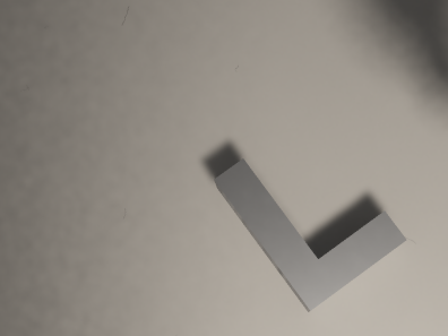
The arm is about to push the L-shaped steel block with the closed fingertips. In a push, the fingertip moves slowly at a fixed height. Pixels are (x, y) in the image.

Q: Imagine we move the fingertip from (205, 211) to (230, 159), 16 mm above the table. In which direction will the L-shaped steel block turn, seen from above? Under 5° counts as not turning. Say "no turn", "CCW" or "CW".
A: CW
